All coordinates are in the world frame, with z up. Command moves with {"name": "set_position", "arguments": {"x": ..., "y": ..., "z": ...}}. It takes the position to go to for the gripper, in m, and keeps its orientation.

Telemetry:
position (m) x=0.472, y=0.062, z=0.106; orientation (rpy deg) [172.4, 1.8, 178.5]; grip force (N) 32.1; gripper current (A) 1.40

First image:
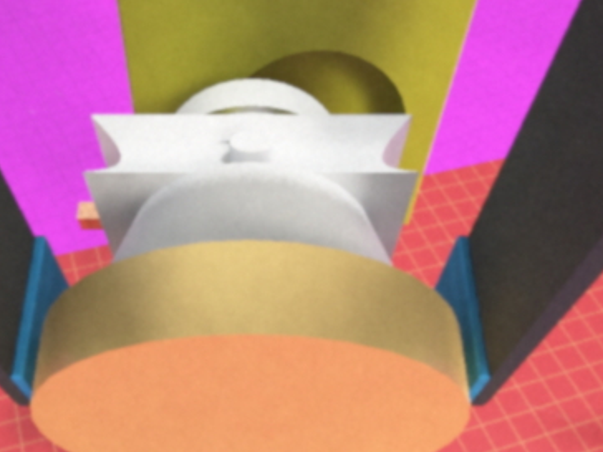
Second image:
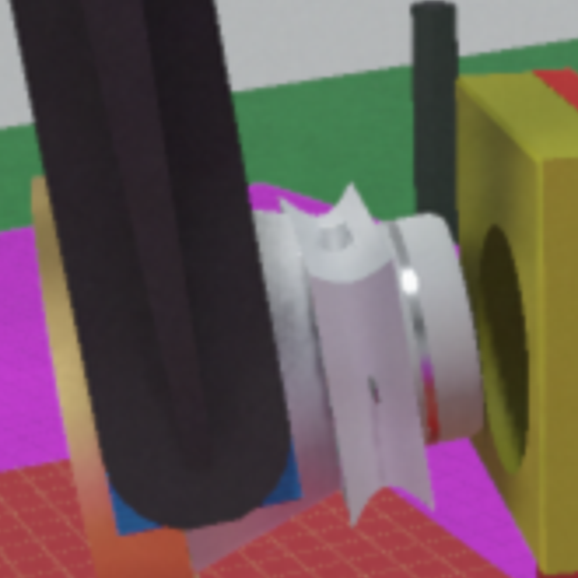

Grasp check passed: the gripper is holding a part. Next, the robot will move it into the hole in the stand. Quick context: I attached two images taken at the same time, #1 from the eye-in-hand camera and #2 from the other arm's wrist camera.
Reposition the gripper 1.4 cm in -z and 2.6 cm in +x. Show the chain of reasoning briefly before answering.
Now at x=0.472, y=0.062, z=0.106
Move by x=0.026, y=0.000, z=-0.014
x: 0.472 + 0.026 = 0.498
y: 0.062 + 0.000 = 0.062
z: 0.106 - 0.014 = 0.092
Answer: {"name": "set_position", "arguments": {"x": 0.498, "y": 0.062, "z": 0.092}}
